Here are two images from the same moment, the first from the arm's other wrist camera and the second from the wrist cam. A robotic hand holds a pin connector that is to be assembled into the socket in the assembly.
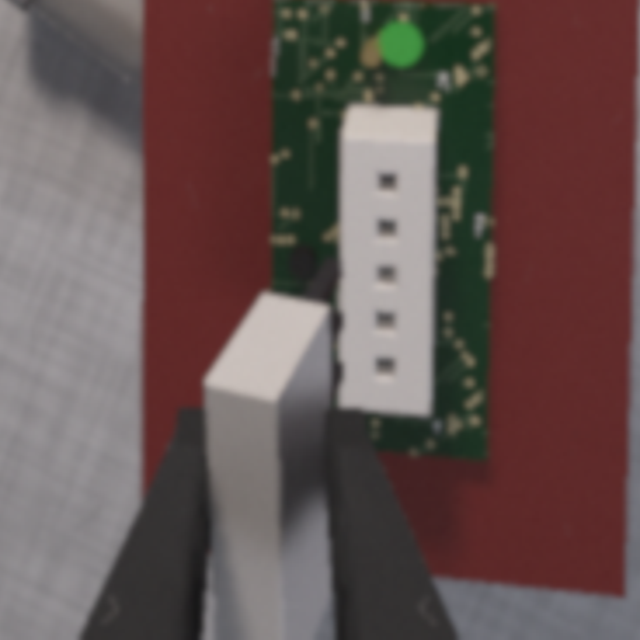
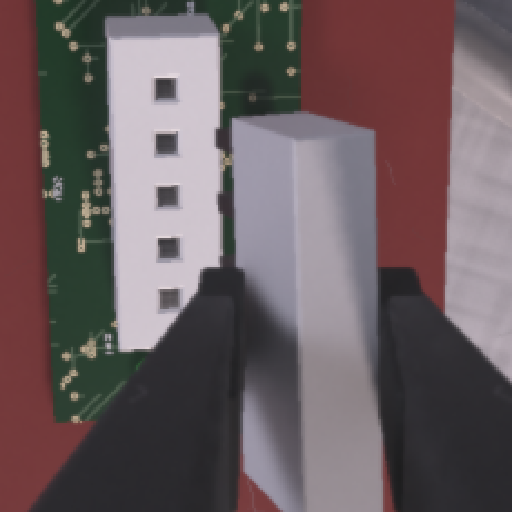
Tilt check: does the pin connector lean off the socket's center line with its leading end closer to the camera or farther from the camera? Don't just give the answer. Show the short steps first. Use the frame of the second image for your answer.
Leading end at (228, 264)
30 mm back along its center line: (323, 324)
If it were straight, that would be at (263, 363)
The difference has a component of 15.5 px closer to the camera
At about 8.79 px/mm, that's 15.5 / 8.79 = 1.8 mm
Its back end leans asin(1.8 / 30) = 3° that way, so its leading end points farther from the camera
Final answer: Farther
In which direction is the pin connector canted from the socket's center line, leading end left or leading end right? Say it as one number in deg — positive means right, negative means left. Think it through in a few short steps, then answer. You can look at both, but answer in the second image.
Leading end at (228, 264)
30 mm back along its center line: (323, 324)
If it were straight, that would be at (263, 363)
The difference has a component of 69.0 px right
At about 9.59 px/mm, that's 69.0 / 9.59 = 7.2 mm
Its back end leans asin(7.2 / 30) = 14° that way, so its leading end points left
Final answer: -14
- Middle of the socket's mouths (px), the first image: (385, 276)
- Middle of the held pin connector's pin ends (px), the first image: (336, 368)
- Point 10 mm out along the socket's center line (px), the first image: (382, 305)
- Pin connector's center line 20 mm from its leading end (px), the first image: (288, 463)
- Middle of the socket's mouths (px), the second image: (168, 196)
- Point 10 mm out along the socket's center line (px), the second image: (174, 218)
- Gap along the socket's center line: 29.5 mm
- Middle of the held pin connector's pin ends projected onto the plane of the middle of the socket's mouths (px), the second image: (204, 194)
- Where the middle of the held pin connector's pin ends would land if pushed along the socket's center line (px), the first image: (354, 275)
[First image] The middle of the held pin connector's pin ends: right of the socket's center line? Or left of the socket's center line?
Left
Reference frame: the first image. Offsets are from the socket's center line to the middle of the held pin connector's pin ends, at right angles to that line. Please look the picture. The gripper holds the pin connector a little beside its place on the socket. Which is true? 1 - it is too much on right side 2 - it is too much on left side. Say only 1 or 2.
2
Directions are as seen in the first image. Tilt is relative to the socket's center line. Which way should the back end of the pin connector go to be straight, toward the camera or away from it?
Toward the camera, by 9°.
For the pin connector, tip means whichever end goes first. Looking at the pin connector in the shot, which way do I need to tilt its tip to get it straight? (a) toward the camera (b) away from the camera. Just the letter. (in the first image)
b
